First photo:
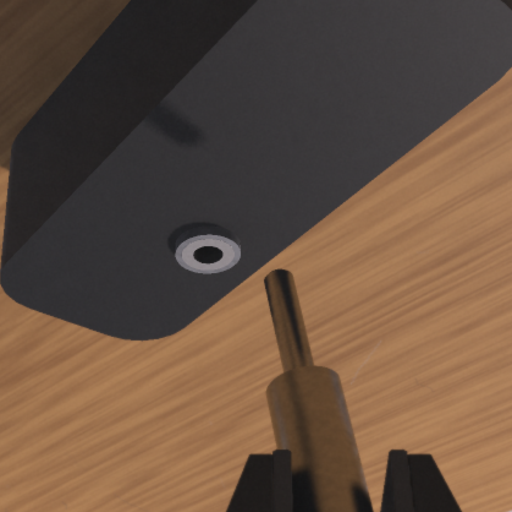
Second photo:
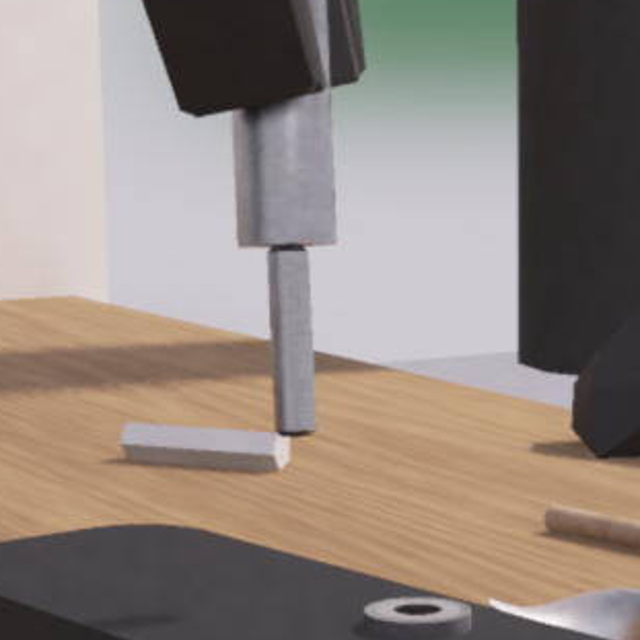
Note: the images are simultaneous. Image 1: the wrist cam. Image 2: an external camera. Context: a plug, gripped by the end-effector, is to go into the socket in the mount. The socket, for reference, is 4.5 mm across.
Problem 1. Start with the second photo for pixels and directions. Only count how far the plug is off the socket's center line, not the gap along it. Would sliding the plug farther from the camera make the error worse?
Yes
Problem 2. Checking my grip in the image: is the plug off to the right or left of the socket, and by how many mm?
Left, 11.2 mm
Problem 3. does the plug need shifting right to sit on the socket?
yes
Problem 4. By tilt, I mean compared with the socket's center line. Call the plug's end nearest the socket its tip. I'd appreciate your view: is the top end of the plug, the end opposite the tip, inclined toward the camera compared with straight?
No
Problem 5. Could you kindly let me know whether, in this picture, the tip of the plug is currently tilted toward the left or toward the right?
The tip is tilted toward the right.
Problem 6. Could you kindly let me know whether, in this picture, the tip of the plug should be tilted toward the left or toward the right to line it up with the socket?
The tip should be tilted toward the left.
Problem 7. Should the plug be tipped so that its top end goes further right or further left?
right
